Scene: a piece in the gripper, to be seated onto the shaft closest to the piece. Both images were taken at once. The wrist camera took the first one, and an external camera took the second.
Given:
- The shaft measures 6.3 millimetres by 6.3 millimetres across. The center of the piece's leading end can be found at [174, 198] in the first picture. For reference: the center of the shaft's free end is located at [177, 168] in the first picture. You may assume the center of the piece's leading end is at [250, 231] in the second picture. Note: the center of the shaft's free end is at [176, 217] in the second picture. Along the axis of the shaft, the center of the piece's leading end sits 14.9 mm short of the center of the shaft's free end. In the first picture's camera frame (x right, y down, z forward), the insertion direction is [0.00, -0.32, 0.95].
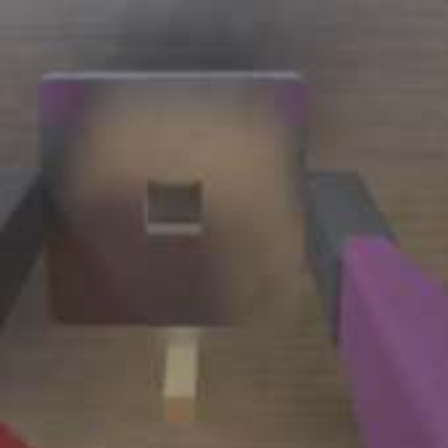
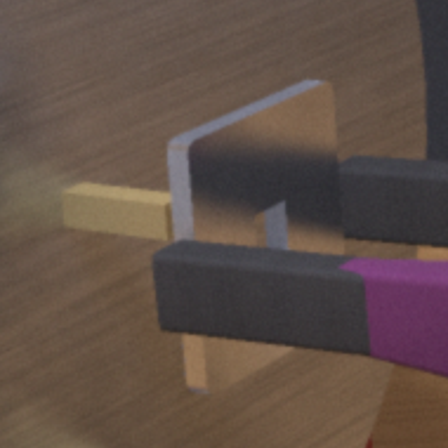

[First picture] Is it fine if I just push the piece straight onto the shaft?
Yes. It's lined up and straight, so slide it straight on.
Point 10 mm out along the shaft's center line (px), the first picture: [175, 185]
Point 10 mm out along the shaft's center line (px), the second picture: [225, 223]
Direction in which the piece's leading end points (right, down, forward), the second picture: [-0.82, -0.07, 0.57]
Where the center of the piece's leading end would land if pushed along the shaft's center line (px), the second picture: [177, 222]
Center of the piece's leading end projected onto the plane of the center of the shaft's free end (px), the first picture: [177, 173]
